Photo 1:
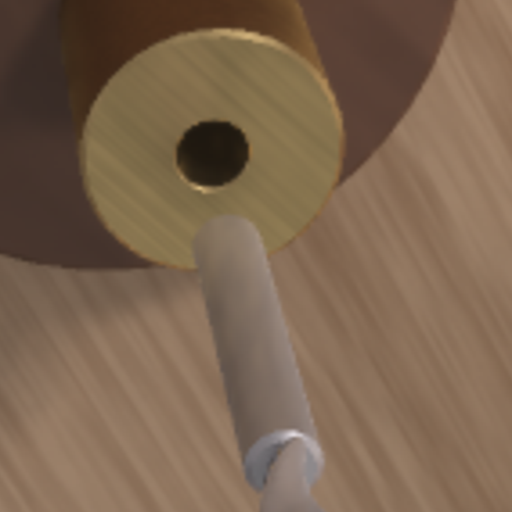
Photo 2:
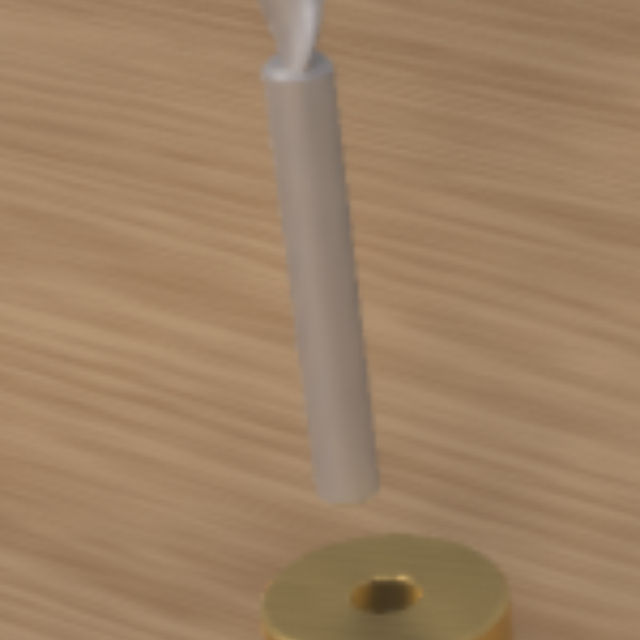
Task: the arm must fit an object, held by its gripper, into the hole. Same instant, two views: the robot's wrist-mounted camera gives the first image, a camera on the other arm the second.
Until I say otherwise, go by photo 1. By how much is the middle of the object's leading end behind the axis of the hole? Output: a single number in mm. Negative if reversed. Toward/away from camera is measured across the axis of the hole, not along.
4

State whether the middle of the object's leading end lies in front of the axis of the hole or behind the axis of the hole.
Behind

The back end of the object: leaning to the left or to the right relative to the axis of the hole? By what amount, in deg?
0°

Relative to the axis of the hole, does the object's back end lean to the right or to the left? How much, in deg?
0°
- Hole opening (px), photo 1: (212, 155)
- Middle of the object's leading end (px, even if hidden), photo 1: (226, 243)
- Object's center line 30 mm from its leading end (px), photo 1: (280, 454)
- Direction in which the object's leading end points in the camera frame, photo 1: [0.00, -0.51, 0.86]
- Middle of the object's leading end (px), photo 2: (348, 494)
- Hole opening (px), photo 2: (384, 594)
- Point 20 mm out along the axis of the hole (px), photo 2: (355, 341)
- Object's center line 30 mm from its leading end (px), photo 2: (300, 88)
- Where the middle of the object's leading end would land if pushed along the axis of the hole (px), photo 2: (358, 573)
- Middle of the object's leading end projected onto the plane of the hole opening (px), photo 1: (216, 204)

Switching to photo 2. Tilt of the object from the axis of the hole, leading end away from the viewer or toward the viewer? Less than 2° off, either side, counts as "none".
none

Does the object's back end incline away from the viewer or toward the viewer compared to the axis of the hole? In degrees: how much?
0°

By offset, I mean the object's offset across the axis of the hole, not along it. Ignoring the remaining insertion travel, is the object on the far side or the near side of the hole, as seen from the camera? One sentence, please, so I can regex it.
It is on the far side.

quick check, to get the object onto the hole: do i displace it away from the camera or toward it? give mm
toward the camera, 3 mm
